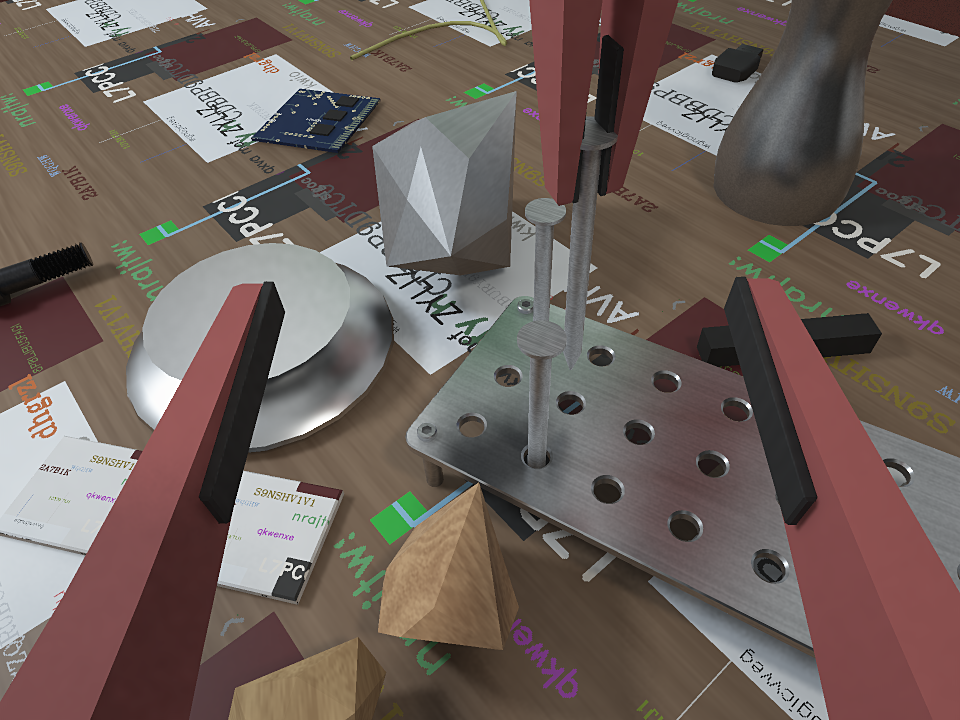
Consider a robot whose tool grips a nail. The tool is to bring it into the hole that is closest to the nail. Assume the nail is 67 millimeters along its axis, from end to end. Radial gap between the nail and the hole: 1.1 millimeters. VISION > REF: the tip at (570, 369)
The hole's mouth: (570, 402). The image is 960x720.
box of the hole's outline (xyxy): [558, 392, 583, 412]
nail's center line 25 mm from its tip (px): (576, 298)
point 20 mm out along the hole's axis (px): (575, 353)
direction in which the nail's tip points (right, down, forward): [0.05, 0.66, 0.75]
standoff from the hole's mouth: 13.3 mm
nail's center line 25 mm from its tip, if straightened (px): (577, 298)
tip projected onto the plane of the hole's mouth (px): (567, 400)
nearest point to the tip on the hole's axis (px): (574, 370)

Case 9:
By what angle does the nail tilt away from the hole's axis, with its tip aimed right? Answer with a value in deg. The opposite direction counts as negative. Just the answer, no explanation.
0

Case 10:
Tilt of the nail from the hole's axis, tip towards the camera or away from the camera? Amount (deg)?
0°

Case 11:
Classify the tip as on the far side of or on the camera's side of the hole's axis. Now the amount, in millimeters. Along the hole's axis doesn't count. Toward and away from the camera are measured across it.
0.5 mm to the far side

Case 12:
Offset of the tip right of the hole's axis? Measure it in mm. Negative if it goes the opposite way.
-0.9

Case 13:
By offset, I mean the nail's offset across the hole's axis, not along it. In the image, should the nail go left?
No
